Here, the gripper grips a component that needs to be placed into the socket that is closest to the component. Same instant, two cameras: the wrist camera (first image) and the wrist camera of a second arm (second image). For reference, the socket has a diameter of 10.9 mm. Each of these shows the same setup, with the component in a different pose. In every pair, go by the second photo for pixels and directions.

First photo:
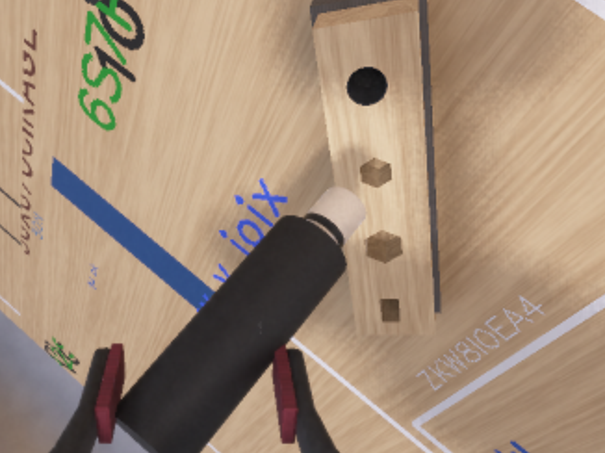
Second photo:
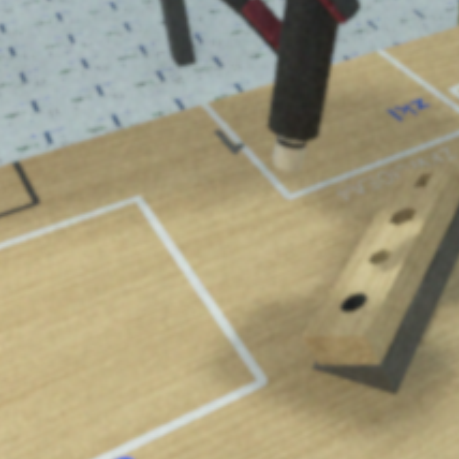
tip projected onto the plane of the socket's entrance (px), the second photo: [357, 299]

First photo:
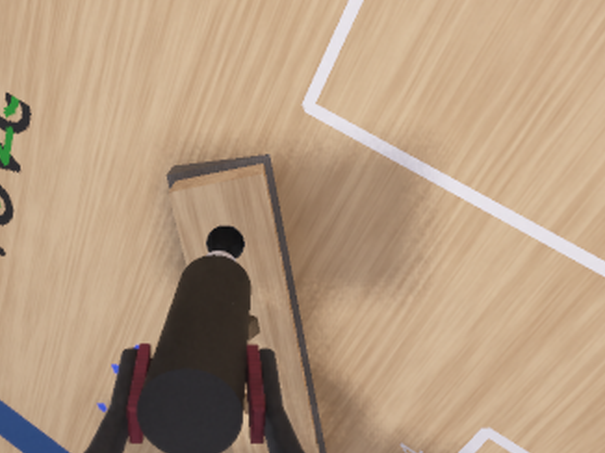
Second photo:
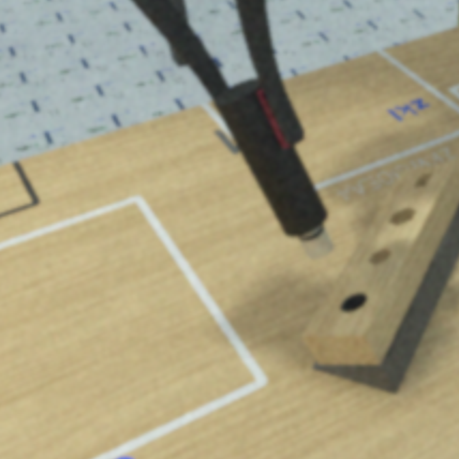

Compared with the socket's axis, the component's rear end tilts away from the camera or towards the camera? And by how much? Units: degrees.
0°
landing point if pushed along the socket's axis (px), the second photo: [350, 306]

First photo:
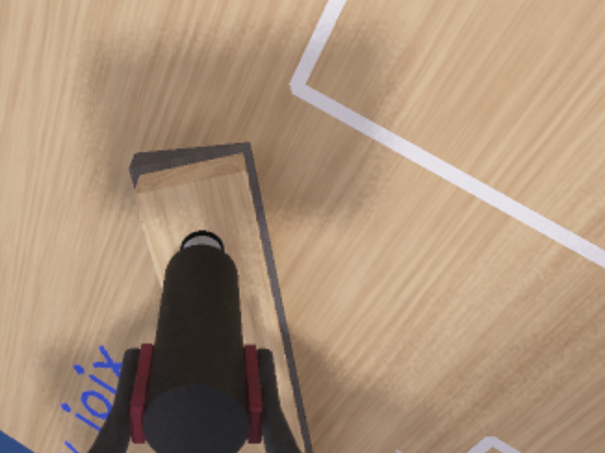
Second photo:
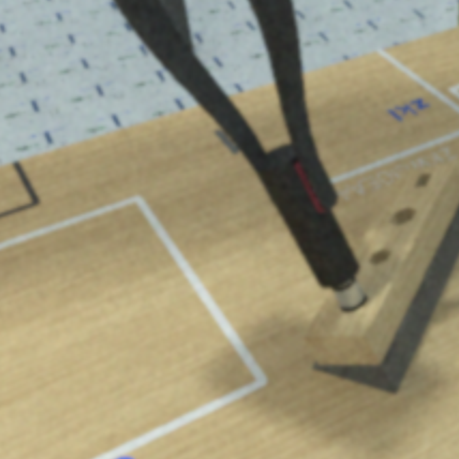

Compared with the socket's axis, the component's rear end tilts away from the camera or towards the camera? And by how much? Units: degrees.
0°
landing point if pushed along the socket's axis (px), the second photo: [353, 302]
